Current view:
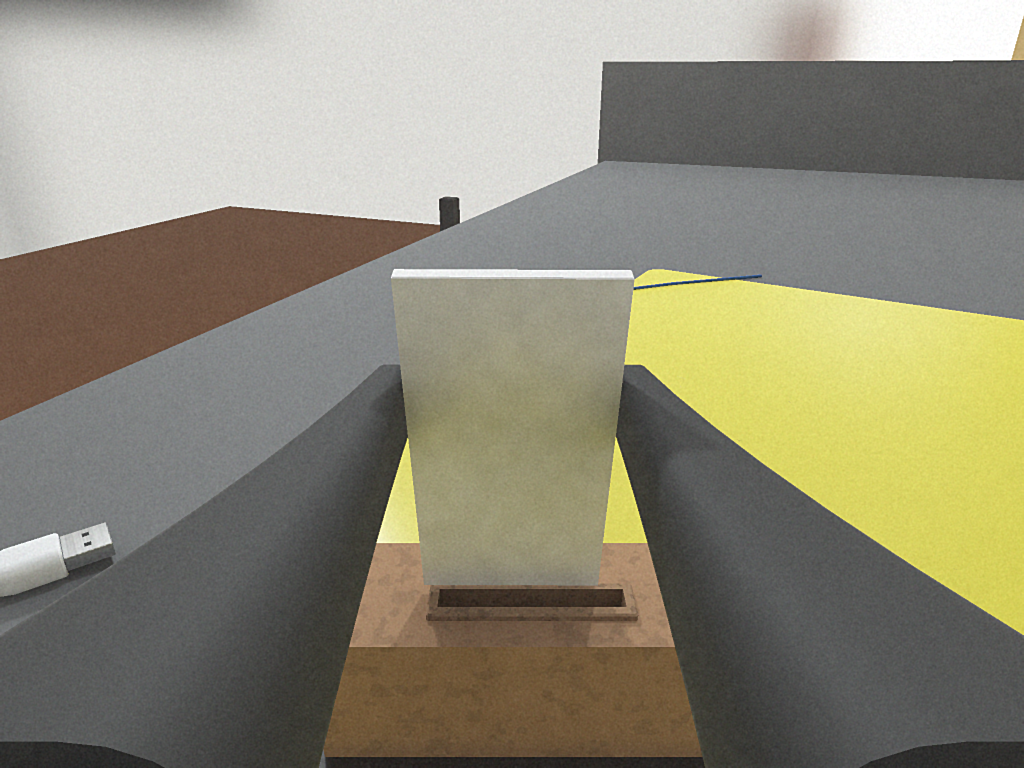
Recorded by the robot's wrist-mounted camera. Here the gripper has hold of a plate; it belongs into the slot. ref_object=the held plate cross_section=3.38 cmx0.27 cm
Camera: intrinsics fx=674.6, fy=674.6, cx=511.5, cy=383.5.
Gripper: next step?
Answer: Swing the plate's back end 10° away from the camera, pivoting on its tip. Shift the plate 4.0 mm right and 2.9 mm towards the camera. Then slide it straight in.
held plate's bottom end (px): (511, 580)
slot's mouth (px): (531, 597)
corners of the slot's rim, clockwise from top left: (439, 589), (622, 589), (626, 607), (437, 607)
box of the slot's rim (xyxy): [437, 589, 626, 607]
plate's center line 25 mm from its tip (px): (511, 486)
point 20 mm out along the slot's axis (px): (533, 512)
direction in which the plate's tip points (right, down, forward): [0.00, 0.82, 0.57]
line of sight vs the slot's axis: 47°
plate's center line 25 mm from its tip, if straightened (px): (510, 471)
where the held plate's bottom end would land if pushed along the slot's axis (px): (511, 587)
